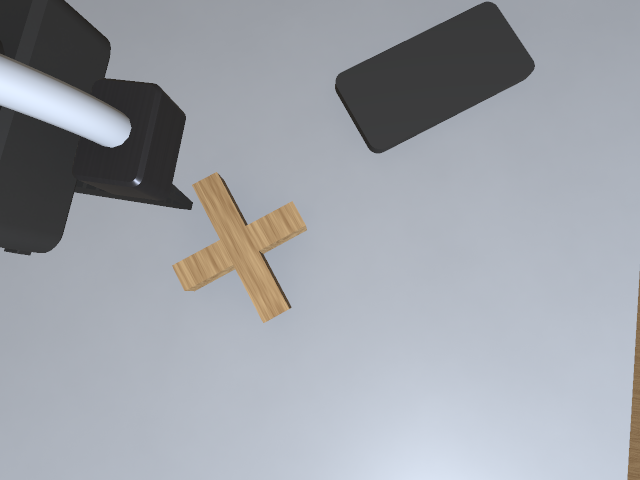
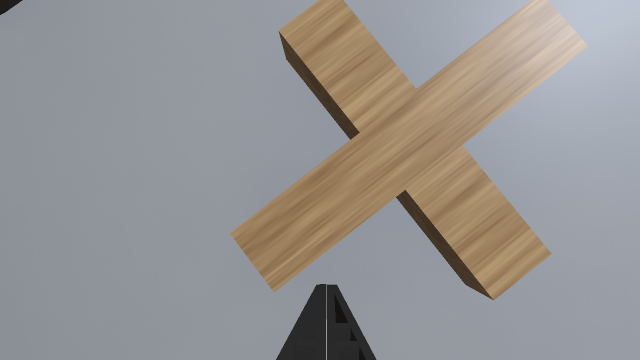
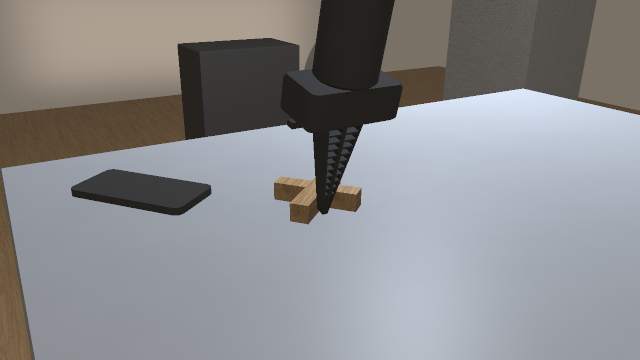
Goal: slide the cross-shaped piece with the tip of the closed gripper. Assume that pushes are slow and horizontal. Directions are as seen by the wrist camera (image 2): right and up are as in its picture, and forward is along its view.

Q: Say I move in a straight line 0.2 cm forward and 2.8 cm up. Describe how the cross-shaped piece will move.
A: It slides, and turns clockwise by about 15° (seen from above).
